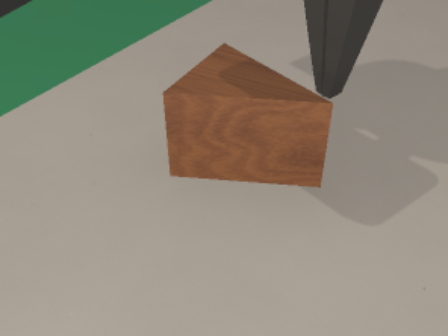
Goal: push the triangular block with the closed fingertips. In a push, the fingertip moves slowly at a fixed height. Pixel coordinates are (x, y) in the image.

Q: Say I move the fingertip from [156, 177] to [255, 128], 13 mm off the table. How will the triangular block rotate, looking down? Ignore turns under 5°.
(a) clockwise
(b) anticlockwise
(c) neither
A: a
